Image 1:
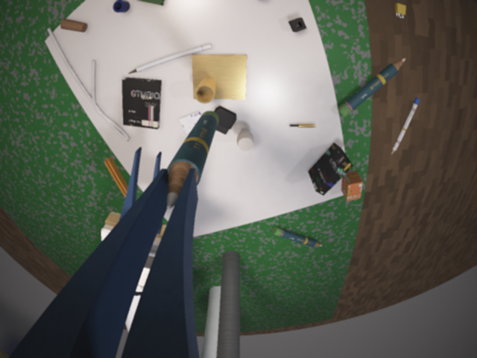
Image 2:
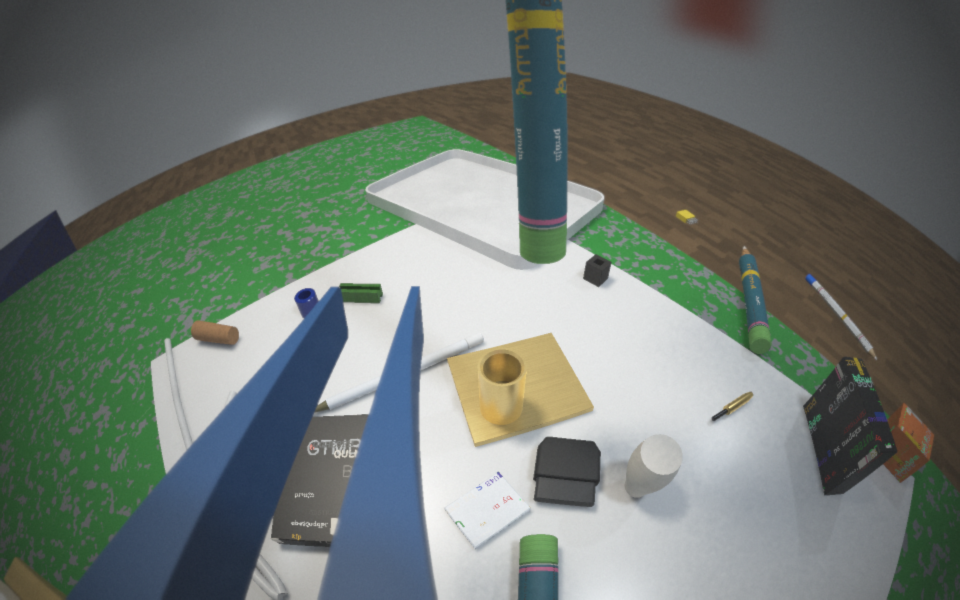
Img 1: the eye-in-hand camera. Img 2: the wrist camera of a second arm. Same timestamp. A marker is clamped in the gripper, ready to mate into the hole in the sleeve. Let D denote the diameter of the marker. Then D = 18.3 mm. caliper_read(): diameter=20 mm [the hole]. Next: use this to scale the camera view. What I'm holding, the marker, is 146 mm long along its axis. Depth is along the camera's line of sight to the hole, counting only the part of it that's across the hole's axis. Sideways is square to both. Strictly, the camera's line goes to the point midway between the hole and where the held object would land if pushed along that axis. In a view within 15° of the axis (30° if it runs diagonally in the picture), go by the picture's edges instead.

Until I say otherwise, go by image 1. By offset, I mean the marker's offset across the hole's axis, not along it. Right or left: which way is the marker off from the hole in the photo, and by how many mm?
Right, 15 mm
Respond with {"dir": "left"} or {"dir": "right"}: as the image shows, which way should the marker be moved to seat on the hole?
{"dir": "left"}
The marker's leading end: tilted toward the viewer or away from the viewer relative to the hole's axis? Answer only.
Away
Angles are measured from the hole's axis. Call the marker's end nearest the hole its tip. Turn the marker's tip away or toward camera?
toward
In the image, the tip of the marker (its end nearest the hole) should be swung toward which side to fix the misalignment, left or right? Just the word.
left
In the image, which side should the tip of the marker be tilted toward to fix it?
Left
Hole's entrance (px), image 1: (204, 94)
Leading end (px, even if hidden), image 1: (209, 119)
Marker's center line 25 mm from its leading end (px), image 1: (206, 126)
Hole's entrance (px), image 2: (502, 366)
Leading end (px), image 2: (542, 254)
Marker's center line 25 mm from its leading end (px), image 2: (542, 193)
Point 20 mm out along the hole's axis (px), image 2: (502, 340)
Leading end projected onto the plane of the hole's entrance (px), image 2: (531, 366)
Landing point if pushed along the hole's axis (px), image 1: (216, 98)
